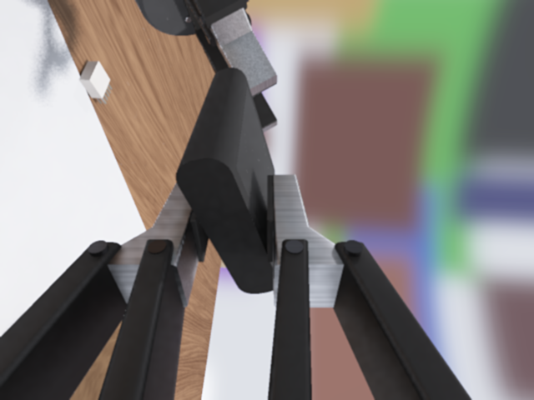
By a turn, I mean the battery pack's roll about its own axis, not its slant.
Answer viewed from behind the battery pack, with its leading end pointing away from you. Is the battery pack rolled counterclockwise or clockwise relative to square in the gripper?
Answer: counterclockwise
